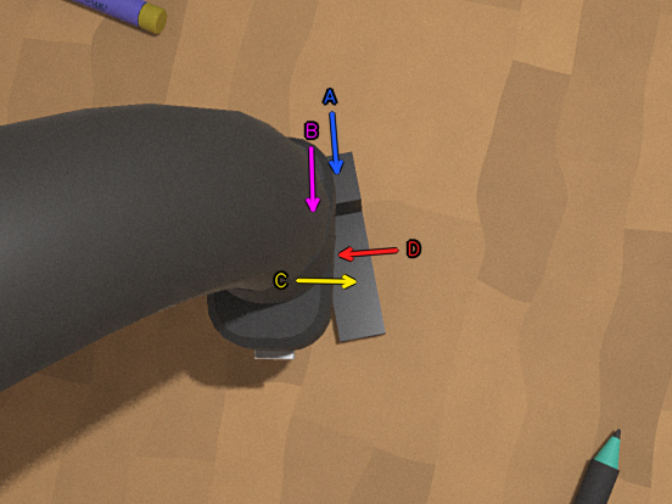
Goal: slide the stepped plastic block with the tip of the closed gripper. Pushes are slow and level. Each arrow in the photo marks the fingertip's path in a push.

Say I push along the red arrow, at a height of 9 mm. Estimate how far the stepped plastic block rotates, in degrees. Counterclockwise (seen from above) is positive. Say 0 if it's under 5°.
-26

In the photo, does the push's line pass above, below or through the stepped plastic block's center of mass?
Below it

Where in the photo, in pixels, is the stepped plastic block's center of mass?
(342, 228)

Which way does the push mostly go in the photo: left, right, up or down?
left

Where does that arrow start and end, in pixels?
From (396, 250) to (341, 254)
